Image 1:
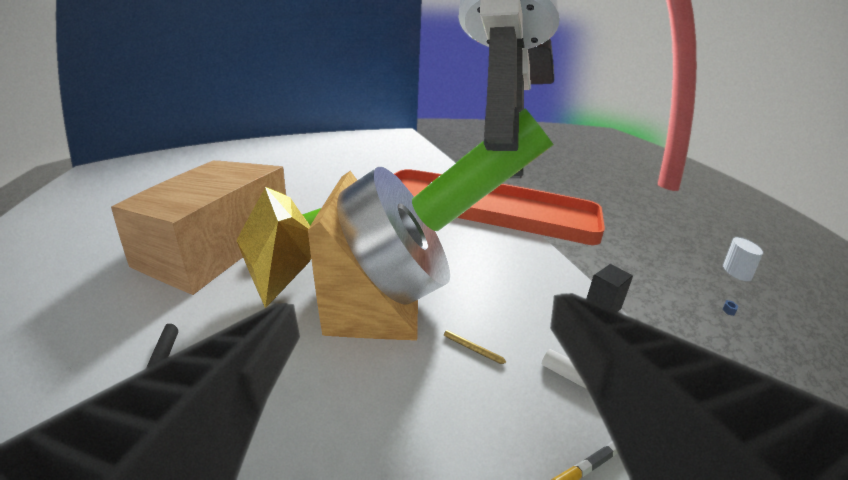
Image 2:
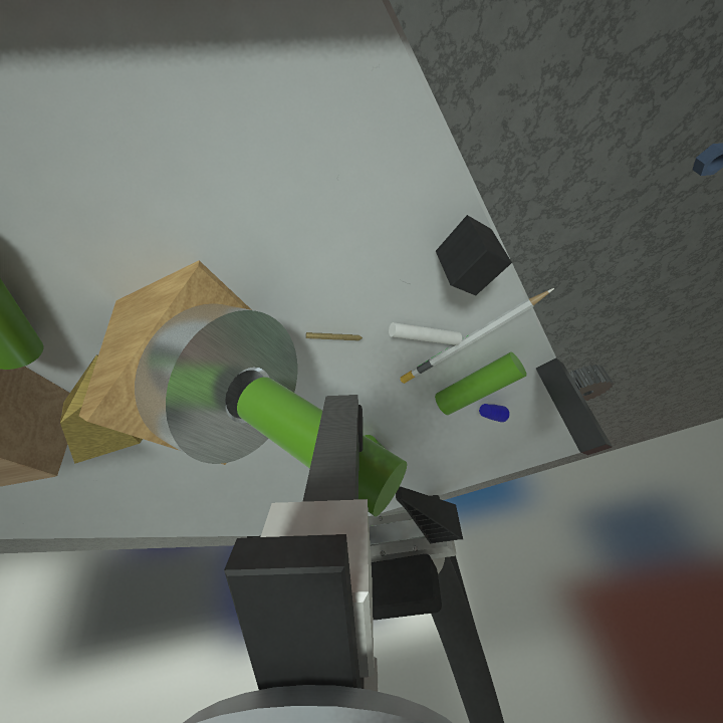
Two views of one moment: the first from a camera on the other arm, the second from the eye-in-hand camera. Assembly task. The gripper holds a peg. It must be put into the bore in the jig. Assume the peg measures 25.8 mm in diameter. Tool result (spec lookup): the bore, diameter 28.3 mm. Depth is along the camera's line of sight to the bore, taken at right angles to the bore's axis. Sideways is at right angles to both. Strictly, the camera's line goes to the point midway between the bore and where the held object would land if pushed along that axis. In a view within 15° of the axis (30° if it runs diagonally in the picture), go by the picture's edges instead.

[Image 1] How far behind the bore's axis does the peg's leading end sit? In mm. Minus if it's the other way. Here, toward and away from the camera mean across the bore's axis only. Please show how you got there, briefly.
Image 1: tip at (426, 213), bore at (412, 226)
Image 2: tip at (257, 398), bore at (249, 395)
Let g be the gap along the axis, d the offset away from image 1's camera, and s the offset downward in image 1
s ≈ -2.1 mm
In image 1 it looks 10.9 mm out along the axis: 0.97 g + 0.26 d = 10.9
In image 2 it looks 4.4 mm out along the axis: 0.7 g - 0.63 d + 0.33 s = 4.4
Solving: g = 10.3 mm, d = 3.4 mm
Final answer: 3.4

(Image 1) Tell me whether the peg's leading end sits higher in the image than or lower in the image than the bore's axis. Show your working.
Tip at (426, 213), bore at (412, 226)
Gap along the axis ≈ 10.4 mm
Pushed straight in, it lands at (412, 222)
Its miss has a component of 3.5 px toward the top of the picture
Scale that way ≈ 1.63 px/mm
Offset = 3.5 / 1.63 = 2.1 mm
Final answer: higher

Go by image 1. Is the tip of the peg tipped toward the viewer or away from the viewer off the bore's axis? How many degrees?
away, 9°
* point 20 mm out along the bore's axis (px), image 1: (440, 209)
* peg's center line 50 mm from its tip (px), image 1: (490, 163)
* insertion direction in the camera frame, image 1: [-0.84, 0.49, 0.25]
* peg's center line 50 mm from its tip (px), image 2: (327, 446)
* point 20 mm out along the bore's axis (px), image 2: (275, 404)
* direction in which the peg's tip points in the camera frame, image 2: [-0.80, -0.39, 0.45]
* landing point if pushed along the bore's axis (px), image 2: (244, 393)
